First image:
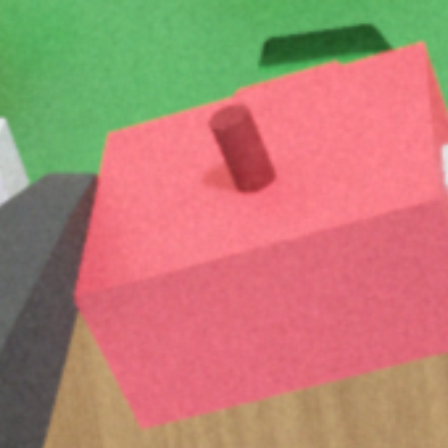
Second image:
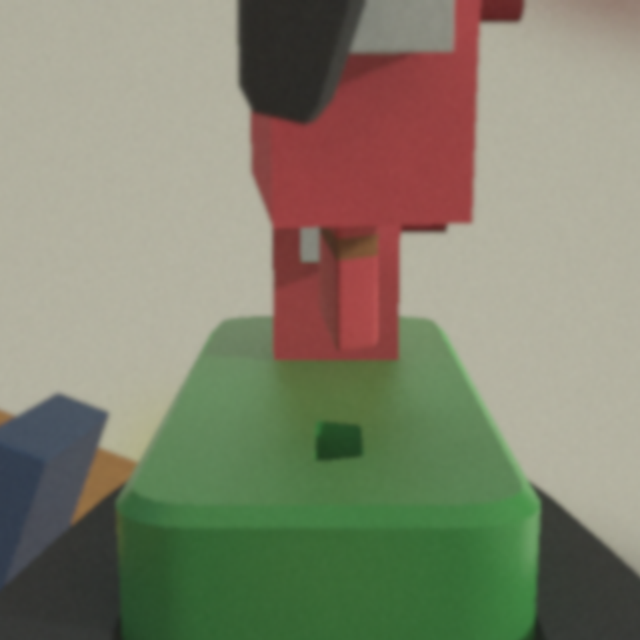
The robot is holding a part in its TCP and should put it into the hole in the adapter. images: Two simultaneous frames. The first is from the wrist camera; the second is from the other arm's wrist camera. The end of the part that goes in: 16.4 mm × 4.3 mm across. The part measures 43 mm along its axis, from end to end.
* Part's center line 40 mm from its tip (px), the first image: (283, 303)
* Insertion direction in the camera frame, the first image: [0.11, -0.56, 0.82]
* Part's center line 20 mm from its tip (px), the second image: (348, 126)
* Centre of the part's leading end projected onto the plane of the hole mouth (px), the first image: (302, 44)
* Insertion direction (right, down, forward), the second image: [0.00, 0.96, 0.27]
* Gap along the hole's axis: 10.9 mm
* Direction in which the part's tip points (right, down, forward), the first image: [0.02, -0.55, 0.83]
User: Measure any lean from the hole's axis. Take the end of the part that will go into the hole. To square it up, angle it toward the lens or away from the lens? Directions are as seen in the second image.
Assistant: Toward the lens
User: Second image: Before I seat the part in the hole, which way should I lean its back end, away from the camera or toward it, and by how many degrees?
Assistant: Away from the camera, by 5 degrees.
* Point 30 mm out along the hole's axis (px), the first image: (294, 188)
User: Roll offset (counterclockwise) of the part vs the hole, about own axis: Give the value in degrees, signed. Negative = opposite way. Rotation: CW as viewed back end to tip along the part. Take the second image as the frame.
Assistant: 6
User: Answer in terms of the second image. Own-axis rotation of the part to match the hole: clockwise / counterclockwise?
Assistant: Clockwise
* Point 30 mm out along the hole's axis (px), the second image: (339, 135)
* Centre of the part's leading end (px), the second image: (348, 330)
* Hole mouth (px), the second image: (338, 439)
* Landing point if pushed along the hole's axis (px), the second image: (347, 434)
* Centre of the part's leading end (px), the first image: (292, 90)
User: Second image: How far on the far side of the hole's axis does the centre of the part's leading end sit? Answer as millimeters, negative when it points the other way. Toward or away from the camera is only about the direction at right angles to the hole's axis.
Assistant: 2.3
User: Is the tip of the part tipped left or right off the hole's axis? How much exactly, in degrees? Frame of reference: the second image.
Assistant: 0°
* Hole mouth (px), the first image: (322, 48)
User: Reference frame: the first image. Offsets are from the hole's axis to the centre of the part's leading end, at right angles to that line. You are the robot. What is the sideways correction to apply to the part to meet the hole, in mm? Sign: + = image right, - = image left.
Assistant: +2.5 mm
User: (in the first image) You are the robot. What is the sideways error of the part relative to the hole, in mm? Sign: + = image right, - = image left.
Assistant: -2.5 mm
